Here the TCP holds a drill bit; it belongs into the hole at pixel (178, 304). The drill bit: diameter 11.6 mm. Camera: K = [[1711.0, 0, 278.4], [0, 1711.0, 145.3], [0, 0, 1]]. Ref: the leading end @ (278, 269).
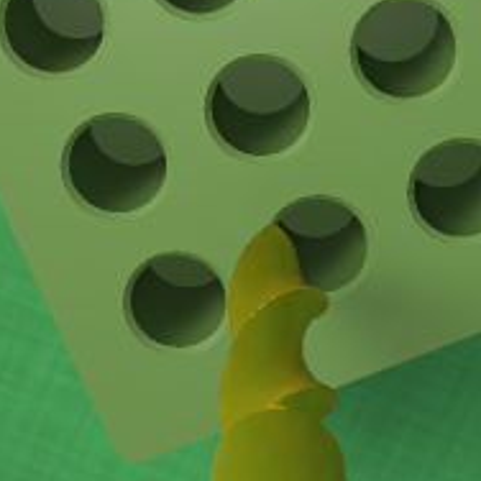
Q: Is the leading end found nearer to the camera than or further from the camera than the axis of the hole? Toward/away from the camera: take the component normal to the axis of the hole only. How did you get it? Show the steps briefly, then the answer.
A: Leading end at (278, 269), hole at (178, 304)
Gap along the axis ≈ 11.0 mm
Pushed straight in, it lands at (278, 243)
Its miss has a component of 69.9 px nearer to the camera
Scale that way ≈ 7.52 px/mm
Offset = 69.9 / 7.52 = 9.3 mm
=> nearer
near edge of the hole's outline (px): (182, 258)
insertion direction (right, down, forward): [0.00, -0.23, 0.97]
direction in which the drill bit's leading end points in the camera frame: [0.00, -0.23, 0.97]
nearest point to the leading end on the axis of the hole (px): (172, 333)
